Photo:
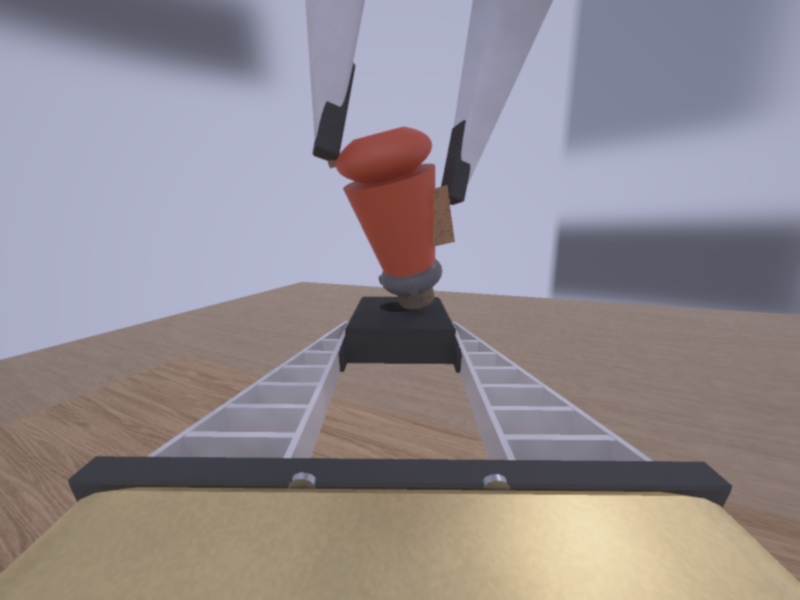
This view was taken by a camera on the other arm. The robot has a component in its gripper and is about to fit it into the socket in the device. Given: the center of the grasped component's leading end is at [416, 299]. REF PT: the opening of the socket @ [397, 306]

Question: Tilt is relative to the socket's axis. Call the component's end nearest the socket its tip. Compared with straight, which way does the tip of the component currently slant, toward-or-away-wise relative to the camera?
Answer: Away from the camera
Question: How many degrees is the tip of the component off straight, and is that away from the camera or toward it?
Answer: 17°, away from the camera
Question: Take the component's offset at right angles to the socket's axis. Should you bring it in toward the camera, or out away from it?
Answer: Out away from it
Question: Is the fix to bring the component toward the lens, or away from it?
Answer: Away from the lens, 5.5 mm.
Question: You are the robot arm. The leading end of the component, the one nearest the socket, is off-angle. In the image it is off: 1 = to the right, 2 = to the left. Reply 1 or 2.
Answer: 1
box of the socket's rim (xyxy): [379, 302, 416, 312]
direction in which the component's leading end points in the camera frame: [0.22, 0.84, 0.50]
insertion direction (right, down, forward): [-0.01, 0.97, 0.25]
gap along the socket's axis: 5.1 mm
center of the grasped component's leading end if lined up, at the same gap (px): [397, 296]
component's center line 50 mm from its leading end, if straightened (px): [419, 179]
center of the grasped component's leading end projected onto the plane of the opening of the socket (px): [416, 310]
